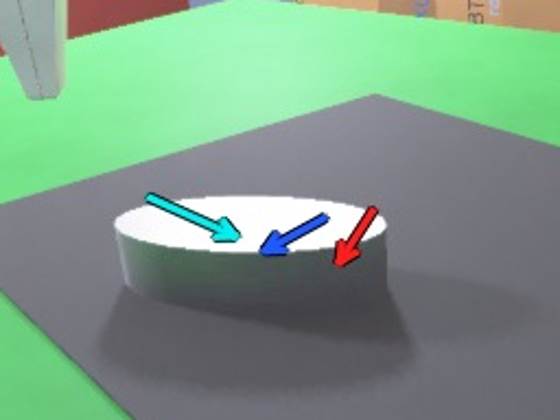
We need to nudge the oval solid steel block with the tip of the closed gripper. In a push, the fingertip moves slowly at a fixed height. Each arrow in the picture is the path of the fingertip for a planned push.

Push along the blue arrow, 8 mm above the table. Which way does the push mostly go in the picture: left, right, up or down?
left

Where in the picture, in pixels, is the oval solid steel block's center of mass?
(251, 252)

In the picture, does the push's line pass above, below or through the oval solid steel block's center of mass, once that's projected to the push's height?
Through it

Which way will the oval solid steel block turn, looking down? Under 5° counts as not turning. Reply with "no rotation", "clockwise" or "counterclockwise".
no rotation
